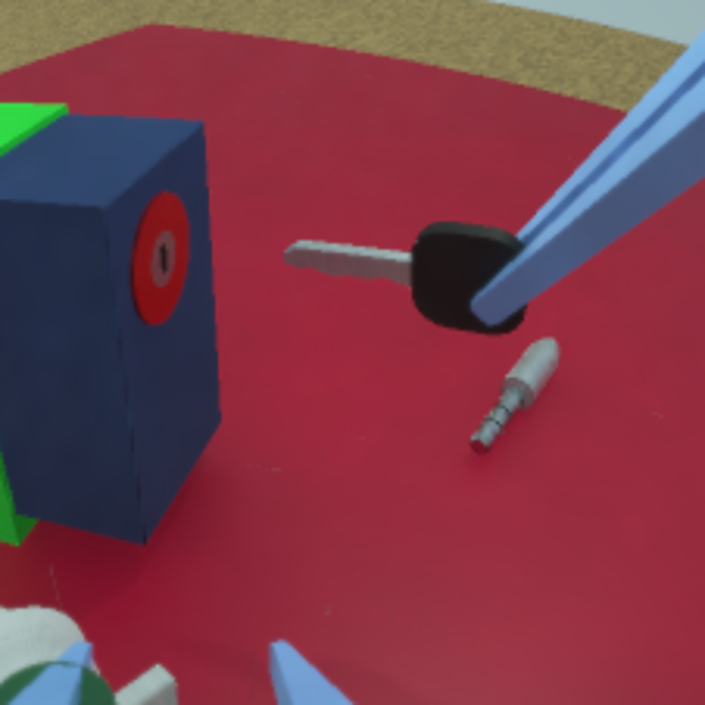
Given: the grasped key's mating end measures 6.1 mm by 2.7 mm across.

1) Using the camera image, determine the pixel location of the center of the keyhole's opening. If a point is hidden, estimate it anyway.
(163, 259)
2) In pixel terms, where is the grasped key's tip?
(285, 254)
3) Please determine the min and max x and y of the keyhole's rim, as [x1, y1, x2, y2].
[159, 242, 167, 275]
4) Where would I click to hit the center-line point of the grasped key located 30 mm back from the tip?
(435, 274)
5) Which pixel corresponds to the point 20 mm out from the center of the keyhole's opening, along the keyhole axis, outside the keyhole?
(254, 270)
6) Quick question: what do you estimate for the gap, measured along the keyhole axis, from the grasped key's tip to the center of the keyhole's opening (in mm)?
26.6 mm
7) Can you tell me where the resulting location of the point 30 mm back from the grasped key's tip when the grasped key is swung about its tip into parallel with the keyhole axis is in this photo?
(436, 278)
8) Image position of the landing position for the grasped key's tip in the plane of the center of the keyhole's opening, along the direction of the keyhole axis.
(161, 239)
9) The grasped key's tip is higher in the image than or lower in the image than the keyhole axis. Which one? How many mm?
Higher, 4.1 mm
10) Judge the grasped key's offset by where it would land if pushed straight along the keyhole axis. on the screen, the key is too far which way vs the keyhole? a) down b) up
b
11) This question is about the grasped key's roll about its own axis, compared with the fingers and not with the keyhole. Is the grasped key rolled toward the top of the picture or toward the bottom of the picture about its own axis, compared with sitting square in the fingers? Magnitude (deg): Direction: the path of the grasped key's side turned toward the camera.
Unclear from this view: somewhere between 16° up and 32° down. A closer look or another angle would help.
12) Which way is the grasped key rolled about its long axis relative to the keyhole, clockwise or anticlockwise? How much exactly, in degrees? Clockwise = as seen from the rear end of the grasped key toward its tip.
Hard to tell from this view: probably between 8° clockwise and 40° anticlockwise. I'd look again from closer, or from another side.
